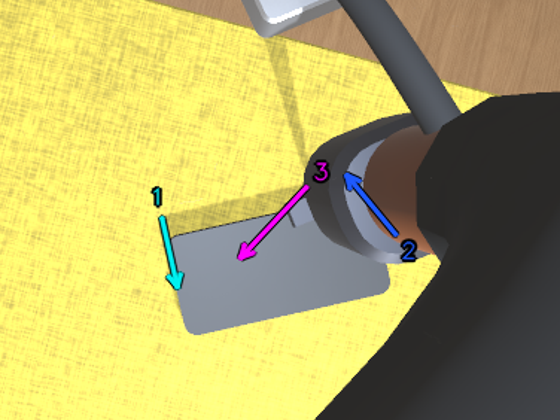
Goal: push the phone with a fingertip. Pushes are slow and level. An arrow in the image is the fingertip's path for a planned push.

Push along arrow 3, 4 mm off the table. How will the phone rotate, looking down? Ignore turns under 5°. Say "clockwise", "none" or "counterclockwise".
counterclockwise
